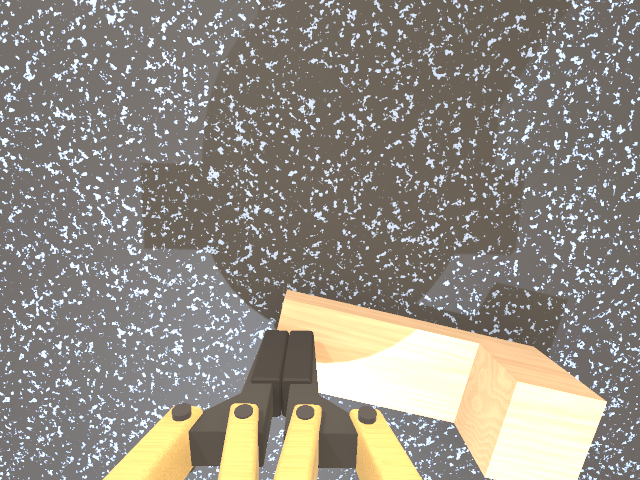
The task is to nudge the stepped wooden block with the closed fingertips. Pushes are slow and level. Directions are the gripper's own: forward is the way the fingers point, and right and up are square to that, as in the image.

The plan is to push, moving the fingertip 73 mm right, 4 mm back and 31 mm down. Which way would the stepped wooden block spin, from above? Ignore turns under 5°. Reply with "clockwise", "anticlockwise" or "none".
anticlockwise

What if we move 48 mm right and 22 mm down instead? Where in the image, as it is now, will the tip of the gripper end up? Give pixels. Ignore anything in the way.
(416, 400)
